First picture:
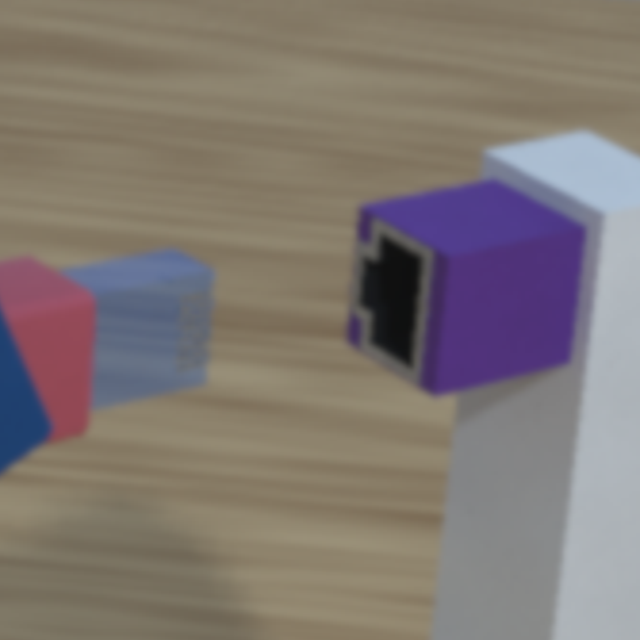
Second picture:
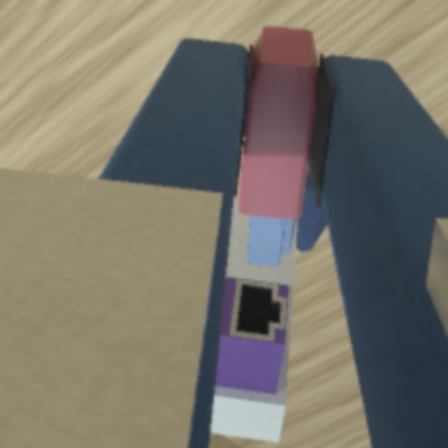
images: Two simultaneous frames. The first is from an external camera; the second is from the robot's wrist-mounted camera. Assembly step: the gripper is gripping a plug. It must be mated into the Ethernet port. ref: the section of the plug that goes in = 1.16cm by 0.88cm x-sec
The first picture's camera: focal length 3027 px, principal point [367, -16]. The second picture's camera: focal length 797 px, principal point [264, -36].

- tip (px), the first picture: [191, 315]
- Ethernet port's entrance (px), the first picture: [396, 300]
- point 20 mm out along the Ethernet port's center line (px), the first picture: [234, 337]
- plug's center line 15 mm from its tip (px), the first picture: [59, 343]
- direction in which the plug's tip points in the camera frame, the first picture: [0.77, -0.11, 0.62]
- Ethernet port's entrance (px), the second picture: [254, 309]
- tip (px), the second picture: [264, 243]
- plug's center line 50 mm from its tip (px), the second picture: [287, 46]
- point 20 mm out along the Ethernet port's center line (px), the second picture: [263, 248]
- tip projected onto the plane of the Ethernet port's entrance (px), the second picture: [252, 322]
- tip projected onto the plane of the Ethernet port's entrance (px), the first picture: [400, 269]
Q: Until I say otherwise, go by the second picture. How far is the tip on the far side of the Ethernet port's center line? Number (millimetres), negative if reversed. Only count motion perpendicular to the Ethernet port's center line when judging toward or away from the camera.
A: -3.4
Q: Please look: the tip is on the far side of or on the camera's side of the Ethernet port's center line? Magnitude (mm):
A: camera's side, 3.4 mm
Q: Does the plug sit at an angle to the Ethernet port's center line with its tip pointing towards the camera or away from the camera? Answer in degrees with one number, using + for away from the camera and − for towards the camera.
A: +0.8
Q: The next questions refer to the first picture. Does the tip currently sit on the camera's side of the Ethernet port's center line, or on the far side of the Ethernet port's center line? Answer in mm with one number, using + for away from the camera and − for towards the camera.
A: -1.8
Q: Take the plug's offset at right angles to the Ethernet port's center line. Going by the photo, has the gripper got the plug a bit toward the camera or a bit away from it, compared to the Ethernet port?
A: A bit toward the camera, 1.8 mm.
